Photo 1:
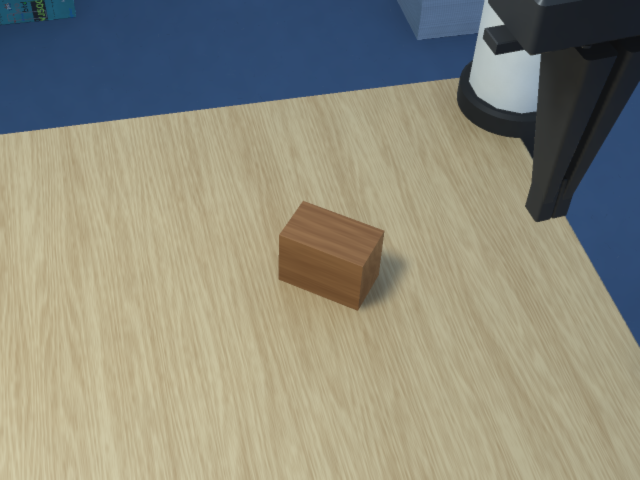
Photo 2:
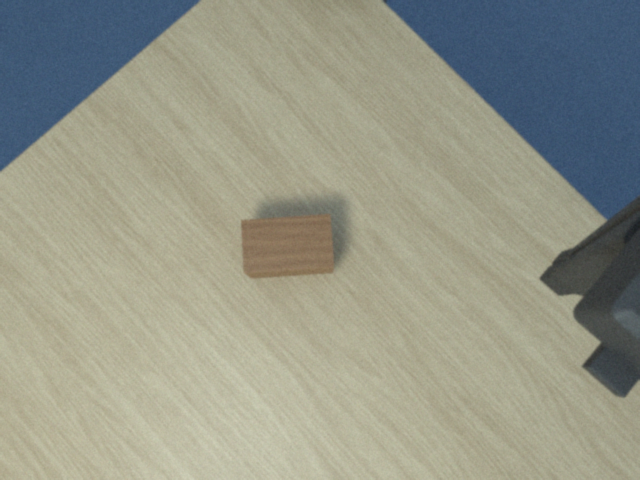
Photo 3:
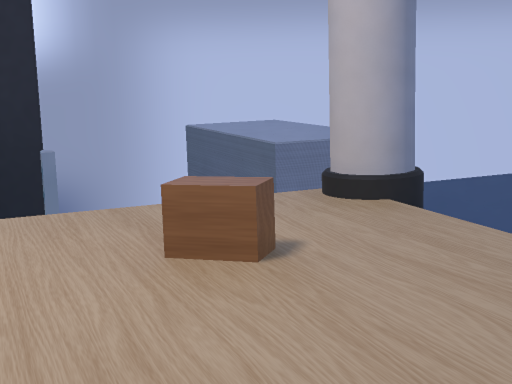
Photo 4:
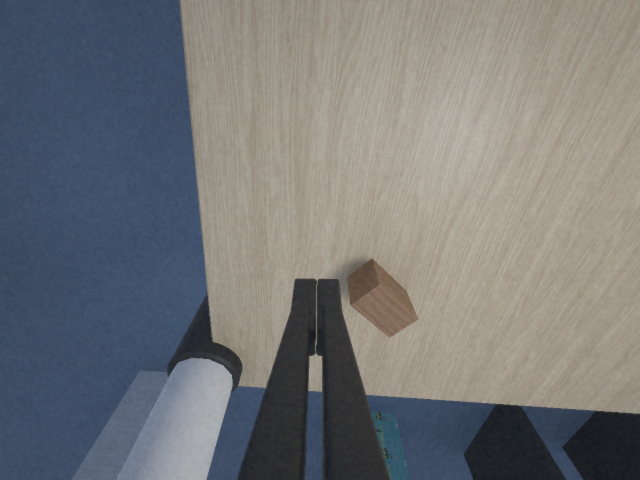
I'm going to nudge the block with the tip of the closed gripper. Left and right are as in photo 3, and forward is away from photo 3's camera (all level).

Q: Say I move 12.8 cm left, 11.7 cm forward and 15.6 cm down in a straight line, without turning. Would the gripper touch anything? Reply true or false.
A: true
